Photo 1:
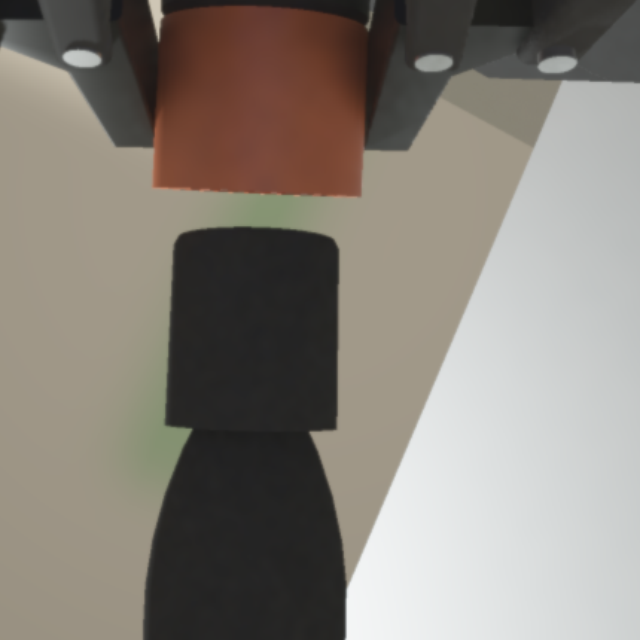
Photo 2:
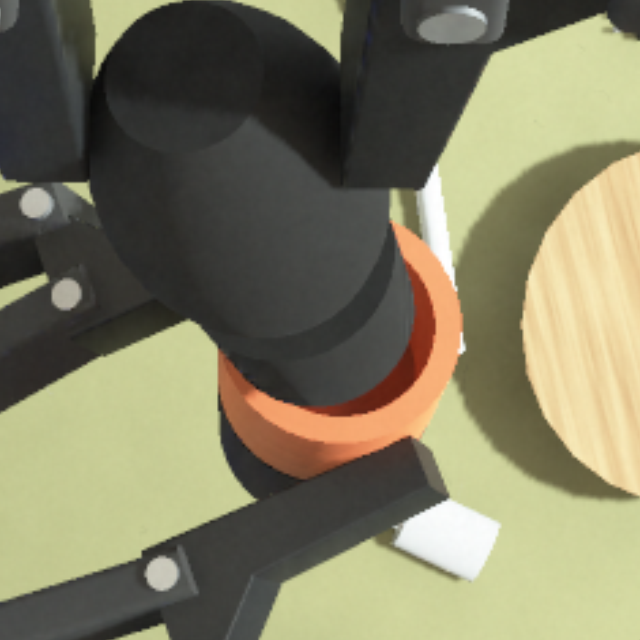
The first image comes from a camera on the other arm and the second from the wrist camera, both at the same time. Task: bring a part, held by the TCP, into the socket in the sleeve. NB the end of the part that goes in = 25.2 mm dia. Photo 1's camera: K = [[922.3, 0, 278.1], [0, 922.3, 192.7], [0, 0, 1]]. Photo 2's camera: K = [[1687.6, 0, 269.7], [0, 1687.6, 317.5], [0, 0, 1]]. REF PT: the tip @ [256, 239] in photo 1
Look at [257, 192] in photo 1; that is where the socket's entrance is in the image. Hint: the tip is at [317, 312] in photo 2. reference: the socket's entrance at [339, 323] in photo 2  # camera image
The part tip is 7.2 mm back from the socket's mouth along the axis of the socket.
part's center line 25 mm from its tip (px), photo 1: [251, 408]
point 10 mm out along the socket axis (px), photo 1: [254, 256]
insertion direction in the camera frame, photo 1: [0.05, -1.00, 0.01]
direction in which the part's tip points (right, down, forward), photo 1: [0.02, -0.98, 0.21]
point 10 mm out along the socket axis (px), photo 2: [344, 300]
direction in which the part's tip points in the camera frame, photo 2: [0.17, 0.24, 0.96]
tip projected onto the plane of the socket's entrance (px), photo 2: [314, 329]
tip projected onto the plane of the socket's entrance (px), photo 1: [258, 192]
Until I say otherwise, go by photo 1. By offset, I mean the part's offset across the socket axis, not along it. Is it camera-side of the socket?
Yes.
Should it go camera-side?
No.
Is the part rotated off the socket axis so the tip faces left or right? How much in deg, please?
1° left
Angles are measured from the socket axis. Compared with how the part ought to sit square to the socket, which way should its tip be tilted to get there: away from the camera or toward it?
Toward it
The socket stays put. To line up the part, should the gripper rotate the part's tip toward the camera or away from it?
Rotate the tip 11° toward the camera.
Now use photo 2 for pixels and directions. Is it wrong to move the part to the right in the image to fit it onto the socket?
No
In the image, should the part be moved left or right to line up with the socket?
Right
